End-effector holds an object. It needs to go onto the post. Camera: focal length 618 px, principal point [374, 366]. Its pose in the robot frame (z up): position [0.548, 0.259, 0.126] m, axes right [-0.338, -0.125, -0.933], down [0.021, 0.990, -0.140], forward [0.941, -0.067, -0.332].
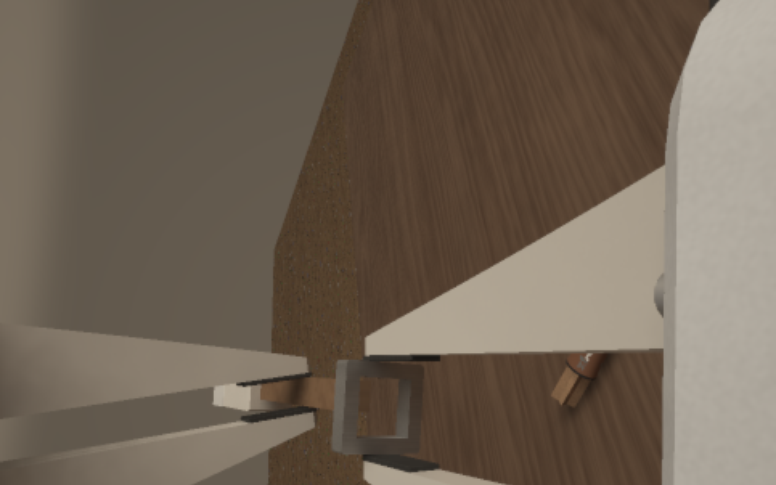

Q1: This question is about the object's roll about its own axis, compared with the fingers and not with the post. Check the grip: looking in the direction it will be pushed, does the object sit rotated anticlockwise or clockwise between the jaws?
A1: It sits rotated clockwise between the jaws.
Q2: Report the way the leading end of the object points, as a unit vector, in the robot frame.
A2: [0.98, 0.00, 0.20]
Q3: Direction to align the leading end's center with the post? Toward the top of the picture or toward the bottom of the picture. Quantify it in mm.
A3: up, 2.2 mm
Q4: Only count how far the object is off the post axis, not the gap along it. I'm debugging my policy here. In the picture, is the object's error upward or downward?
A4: Downward
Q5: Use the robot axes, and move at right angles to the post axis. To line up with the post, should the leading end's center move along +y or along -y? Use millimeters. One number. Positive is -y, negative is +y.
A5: 2.2
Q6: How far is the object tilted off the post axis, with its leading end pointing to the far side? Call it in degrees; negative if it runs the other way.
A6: 0.0
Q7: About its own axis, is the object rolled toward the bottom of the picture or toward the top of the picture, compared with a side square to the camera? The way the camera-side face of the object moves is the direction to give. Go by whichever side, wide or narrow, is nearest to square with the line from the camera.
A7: down
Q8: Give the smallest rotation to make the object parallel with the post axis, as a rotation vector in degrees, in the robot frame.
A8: [0, 0, 0]
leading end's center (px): [372, 406]
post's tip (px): [356, 395]
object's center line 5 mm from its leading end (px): [384, 408]
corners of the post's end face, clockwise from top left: [343, 379], [371, 380], [369, 412], [341, 411]
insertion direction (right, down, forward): [-0.52, -0.01, 0.85]
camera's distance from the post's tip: 15.3 cm
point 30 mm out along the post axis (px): [428, 403]
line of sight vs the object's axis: 31.6 degrees
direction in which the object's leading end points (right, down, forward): [-0.52, -0.01, 0.85]
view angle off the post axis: 30.0 degrees
